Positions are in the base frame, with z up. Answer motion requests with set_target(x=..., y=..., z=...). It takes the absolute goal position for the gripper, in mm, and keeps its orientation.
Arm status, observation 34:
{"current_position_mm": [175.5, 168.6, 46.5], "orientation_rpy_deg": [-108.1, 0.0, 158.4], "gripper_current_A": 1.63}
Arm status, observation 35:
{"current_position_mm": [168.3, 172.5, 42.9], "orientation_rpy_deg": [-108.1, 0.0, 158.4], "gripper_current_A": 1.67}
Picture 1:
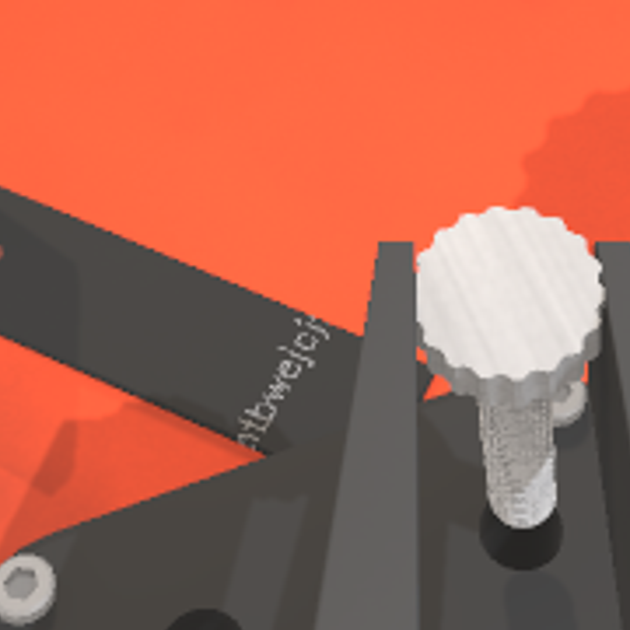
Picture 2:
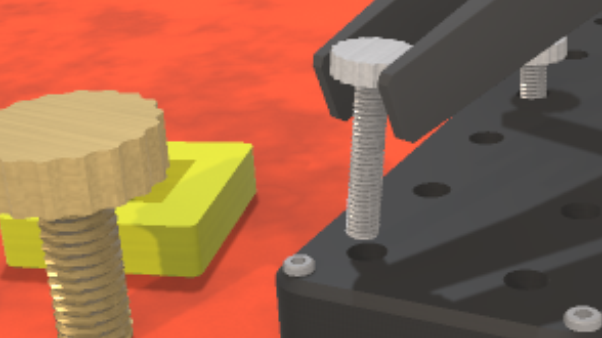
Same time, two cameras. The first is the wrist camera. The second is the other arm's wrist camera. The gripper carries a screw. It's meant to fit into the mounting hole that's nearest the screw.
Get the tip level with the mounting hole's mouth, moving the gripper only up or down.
set_target(x=168.3, y=172.5, z=38.8)
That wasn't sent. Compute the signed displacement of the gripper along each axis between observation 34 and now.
[-7.2, 3.9, -3.6]
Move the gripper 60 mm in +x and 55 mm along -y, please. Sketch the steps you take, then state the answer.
Now at [168.3, 172.5, 42.9]
Move by [60.0, -55.0, 0.0]
x: 168.3 + 60.0 = 228.3
y: 172.5 - 55.0 = 117.5
z: 42.9 + 0.0 = 42.9
Answer: set_target(x=228.3, y=117.5, z=42.9)
